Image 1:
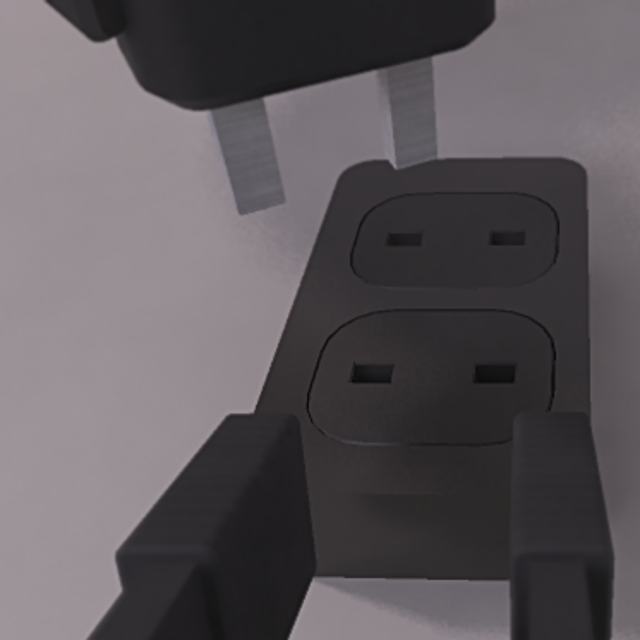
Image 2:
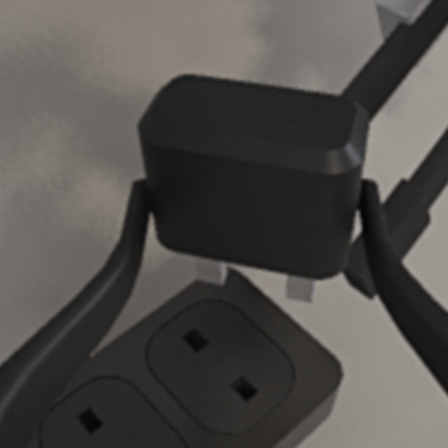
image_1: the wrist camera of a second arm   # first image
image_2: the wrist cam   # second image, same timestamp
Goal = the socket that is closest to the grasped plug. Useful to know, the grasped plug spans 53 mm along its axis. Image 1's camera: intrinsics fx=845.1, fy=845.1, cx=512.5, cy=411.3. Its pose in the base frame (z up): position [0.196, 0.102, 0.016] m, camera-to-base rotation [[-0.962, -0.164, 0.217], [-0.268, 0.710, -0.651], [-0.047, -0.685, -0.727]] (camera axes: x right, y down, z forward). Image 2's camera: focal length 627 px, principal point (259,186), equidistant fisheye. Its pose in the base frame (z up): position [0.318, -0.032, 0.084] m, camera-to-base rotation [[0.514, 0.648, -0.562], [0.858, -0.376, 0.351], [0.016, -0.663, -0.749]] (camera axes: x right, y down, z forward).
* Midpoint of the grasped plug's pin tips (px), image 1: (337,180)
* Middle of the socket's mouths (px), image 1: (433,372)
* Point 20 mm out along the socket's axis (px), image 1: (419,283)
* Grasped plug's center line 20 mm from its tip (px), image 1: (314,35)
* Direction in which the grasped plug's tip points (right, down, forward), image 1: [-0.02, 0.65, 0.76]
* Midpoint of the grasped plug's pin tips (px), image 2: (255,286)
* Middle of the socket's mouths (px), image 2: (219,363)
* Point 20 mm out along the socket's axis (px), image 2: (216,332)
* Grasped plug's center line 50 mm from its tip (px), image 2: (254,123)
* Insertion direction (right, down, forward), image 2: [-0.02, 0.66, 0.75]
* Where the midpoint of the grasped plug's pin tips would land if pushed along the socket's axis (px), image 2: (254,363)
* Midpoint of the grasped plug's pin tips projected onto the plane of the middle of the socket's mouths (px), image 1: (387,403)

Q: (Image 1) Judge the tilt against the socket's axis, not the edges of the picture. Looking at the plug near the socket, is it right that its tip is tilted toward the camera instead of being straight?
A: No

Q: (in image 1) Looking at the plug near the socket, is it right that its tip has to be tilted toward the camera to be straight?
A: Yes

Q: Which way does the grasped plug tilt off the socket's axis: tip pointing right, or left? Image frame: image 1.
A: Left

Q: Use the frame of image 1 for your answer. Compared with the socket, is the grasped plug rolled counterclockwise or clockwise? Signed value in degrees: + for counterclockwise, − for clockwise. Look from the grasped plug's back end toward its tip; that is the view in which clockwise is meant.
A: 32

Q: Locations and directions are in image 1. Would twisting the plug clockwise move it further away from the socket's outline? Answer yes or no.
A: No

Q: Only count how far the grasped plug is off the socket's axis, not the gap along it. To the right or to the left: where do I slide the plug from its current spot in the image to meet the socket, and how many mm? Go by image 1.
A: To the right, 9 mm

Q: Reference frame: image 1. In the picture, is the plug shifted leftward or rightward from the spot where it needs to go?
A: It's shifted leftward.

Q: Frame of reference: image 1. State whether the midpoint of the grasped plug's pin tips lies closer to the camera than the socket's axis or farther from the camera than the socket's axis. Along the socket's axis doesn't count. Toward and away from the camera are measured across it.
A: Closer

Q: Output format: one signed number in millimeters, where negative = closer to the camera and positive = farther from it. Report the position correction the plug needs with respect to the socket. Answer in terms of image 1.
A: 6

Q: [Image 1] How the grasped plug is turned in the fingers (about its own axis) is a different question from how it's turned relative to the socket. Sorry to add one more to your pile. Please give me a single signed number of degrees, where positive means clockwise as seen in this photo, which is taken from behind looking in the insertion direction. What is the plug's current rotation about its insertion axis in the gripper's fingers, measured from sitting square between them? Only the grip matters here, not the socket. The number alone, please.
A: 14

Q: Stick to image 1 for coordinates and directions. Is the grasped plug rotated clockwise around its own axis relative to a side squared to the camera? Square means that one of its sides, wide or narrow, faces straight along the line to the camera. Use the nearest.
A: No
